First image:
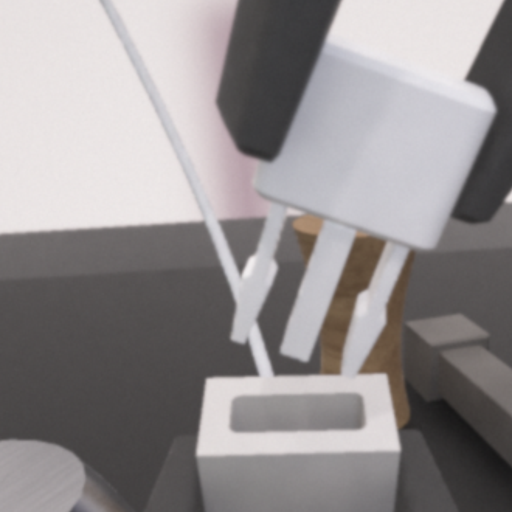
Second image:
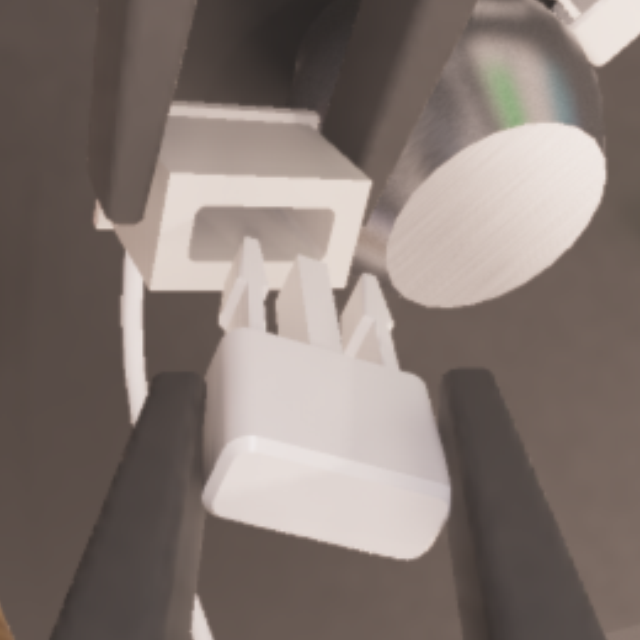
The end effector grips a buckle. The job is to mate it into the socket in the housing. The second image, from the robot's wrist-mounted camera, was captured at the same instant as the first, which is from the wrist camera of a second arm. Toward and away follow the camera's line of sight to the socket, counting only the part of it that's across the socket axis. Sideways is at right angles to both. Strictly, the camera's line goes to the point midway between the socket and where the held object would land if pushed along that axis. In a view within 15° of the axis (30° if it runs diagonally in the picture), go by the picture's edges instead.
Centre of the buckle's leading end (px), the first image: (296, 346)
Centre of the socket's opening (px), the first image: (297, 412)
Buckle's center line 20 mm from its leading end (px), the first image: (340, 221)
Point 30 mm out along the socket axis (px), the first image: (293, 243)
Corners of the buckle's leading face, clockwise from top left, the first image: (240, 314), (356, 352), (354, 379), (230, 339)
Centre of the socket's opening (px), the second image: (263, 234)
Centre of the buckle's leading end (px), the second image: (300, 280)
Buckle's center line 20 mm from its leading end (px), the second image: (314, 377)
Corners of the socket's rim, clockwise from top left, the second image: (196, 204), (337, 208), (324, 262), (185, 262)
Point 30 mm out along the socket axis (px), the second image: (358, 350)
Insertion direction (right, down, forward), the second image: [-0.40, -0.45, 0.80]
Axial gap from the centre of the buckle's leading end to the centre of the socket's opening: 13 mm
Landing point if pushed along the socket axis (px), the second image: (263, 235)
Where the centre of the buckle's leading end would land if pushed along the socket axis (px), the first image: (297, 411)
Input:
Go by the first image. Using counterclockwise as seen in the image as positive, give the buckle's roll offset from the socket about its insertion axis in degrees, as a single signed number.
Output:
-9
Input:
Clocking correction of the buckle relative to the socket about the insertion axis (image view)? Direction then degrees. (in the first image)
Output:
CCW 9 deg
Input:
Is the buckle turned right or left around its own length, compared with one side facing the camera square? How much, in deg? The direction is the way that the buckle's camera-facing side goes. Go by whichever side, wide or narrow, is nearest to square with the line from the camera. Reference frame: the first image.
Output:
Right, 3°
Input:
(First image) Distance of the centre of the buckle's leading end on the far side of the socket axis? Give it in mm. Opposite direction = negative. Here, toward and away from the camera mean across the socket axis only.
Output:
0
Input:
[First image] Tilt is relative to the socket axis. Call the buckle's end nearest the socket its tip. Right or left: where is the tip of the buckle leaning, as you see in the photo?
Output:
left
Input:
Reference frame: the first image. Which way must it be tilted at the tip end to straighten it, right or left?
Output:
right
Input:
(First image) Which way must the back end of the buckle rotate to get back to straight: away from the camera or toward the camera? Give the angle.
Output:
Toward the camera, 6°
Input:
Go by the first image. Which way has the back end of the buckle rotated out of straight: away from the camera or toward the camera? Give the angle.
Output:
Away from the camera, 6°
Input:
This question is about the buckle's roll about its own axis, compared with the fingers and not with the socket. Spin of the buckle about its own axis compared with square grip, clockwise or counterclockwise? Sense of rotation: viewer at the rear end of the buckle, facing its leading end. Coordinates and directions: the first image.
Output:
Clockwise
